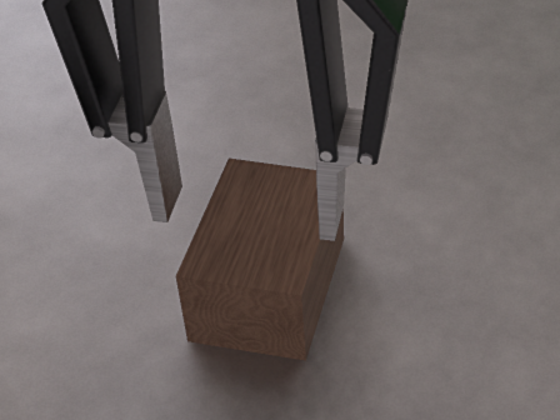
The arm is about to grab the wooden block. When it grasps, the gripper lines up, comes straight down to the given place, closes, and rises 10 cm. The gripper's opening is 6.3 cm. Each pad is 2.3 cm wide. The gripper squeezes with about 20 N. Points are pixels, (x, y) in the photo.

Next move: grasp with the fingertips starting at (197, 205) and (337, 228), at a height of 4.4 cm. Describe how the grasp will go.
The fingers miss it, and close on air.
